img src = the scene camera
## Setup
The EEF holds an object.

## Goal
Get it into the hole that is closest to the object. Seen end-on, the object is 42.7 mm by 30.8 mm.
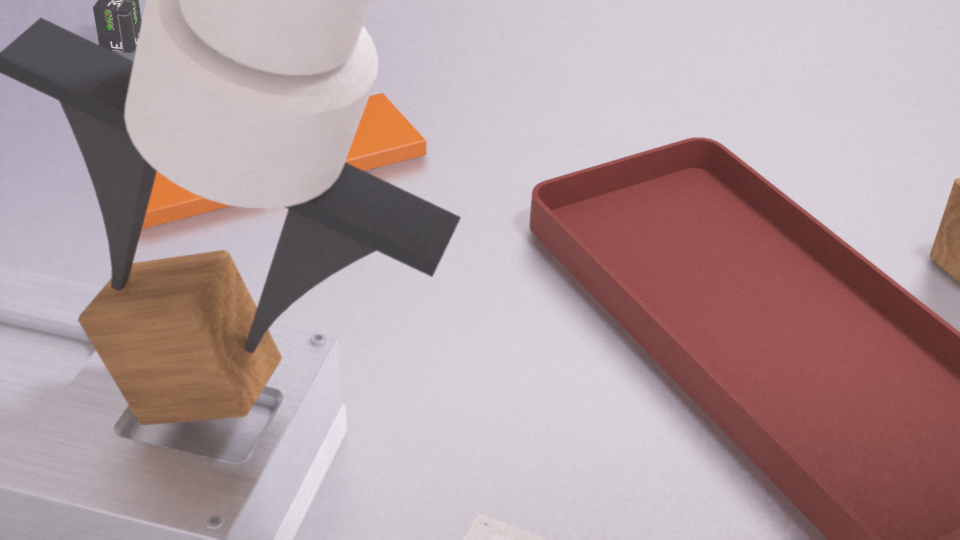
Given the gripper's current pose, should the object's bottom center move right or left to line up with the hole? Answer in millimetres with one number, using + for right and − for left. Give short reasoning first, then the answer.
Bottom at (212, 391), hole at (200, 412)
Gap along the axis ≈ 9.2 mm
Pushed straight in, it lands at (215, 411)
Its miss has a component of 14.9 px right
Scale that way ≈ 3.08 px/mm
Offset = 14.9 / 3.08 = 4.8 mm
So: -4.8
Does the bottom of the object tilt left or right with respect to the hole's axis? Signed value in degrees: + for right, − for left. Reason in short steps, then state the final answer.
Bottom at (212, 391)
30 mm back along its center line: (172, 319)
If it were straight, that would be at (203, 323)
The difference has a component of 30.4 px left
At about 3.26 px/mm, that's 30.4 / 3.26 = 9.3 mm
Its back end leans asin(9.3 / 30) = 18° that way, so its bottom points right
So: +18
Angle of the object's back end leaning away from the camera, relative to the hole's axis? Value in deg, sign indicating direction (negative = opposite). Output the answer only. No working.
+12
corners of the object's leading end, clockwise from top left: (181, 369), (282, 358), (246, 416), (141, 425)
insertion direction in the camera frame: [-0.04, 0.78, 0.62]
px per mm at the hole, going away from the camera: 2.1
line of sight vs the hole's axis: 46 deg
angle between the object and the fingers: 40 deg
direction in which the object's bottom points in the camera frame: [0.32, 0.81, 0.49]
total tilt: 22 deg
